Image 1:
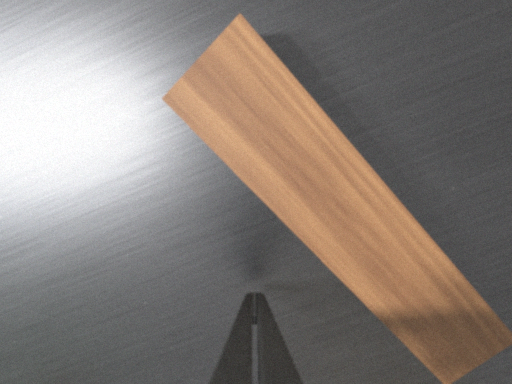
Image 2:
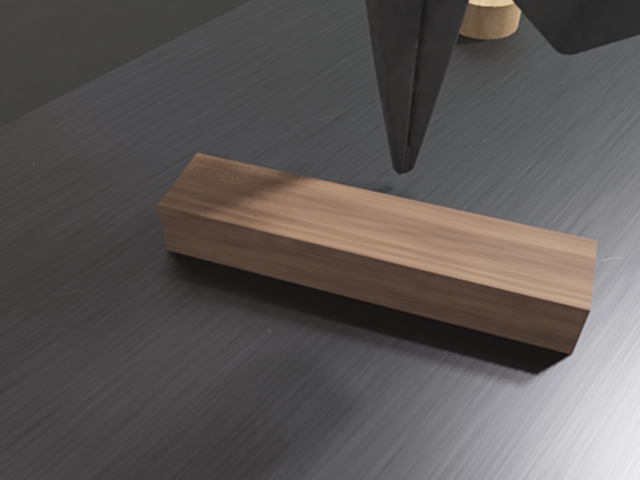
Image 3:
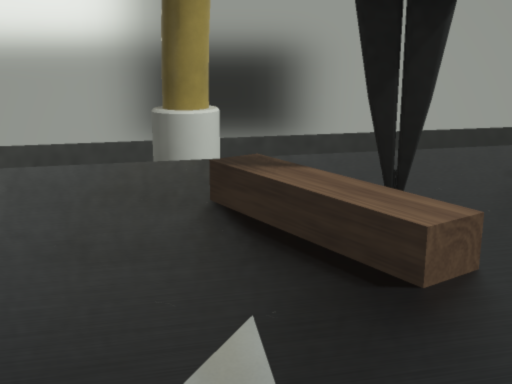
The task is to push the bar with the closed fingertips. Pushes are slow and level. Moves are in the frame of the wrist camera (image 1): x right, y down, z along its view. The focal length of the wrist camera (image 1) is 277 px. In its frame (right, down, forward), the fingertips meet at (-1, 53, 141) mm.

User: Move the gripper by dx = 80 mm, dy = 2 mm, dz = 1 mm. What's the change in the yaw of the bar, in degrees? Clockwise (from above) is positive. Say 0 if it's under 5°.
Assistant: -12

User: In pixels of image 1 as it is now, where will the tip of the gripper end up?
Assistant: (409, 299)

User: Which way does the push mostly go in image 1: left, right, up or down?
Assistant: right

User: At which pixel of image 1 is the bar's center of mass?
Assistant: (350, 222)
